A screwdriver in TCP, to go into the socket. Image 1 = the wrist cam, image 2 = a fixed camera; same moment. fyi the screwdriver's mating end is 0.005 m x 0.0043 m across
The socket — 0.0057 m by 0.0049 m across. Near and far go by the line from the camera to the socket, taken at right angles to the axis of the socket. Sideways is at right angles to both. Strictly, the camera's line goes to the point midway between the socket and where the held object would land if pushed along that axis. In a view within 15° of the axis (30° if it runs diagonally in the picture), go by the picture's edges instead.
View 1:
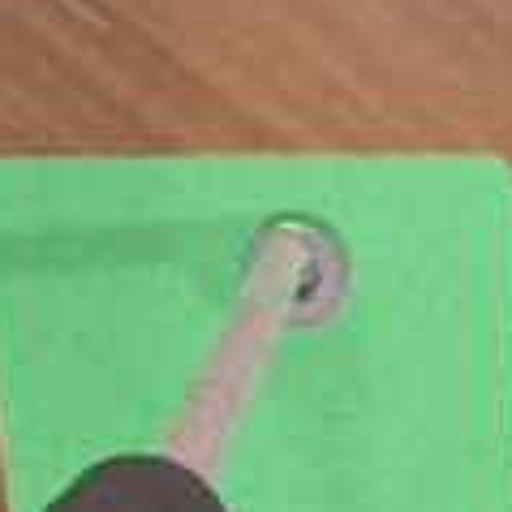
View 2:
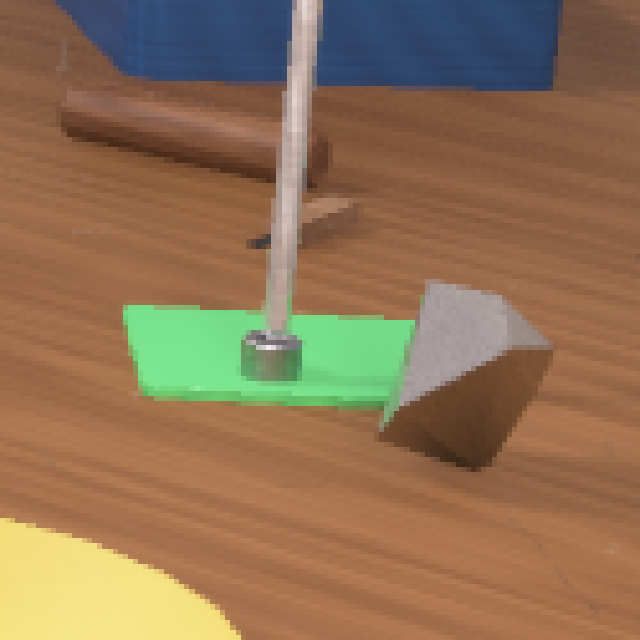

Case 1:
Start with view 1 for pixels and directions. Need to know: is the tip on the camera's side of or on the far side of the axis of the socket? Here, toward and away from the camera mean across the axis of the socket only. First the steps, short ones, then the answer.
View 1: tip at [286, 254], socket at [291, 277]
View 2: tip at [276, 329], socket at [273, 338]
Let g be the gap along the axis, d the offset away from view 1's camera, and s the offset to the right in view 1
s ≈ -1.5 mm
In view 1 it looks -1.9 mm out along the axis: 0.29 g + 0.96 d + 0.01 s = -1.9
In view 2 it looks 1.8 mm out along the axis: 0.96 g + 0.27 d + 0.1 s = 1.8
Solving: g = 2.8 mm, d = -2.8 mm
=> Camera's side
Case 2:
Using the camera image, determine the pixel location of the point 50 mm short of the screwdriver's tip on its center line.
[213, 402]
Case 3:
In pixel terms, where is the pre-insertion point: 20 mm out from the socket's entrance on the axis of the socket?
[266, 330]
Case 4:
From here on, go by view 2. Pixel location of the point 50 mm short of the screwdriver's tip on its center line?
[302, 65]
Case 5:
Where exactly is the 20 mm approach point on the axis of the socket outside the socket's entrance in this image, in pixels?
[283, 235]
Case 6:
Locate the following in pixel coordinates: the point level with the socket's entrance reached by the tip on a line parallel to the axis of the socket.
[274, 343]
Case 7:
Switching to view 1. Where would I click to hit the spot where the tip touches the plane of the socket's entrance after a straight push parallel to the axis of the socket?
[290, 247]
